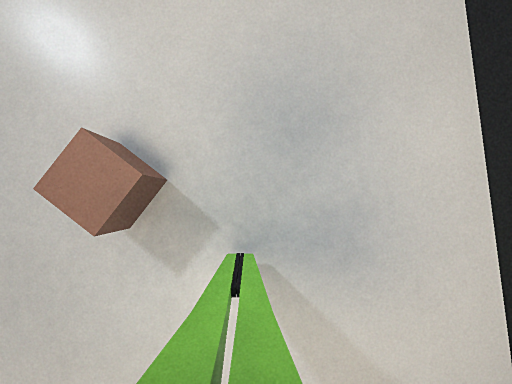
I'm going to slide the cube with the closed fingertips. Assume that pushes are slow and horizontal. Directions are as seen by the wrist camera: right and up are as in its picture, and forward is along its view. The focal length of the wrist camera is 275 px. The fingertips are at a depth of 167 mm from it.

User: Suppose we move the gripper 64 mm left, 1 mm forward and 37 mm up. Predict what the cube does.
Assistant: It slides along with almost no turn.
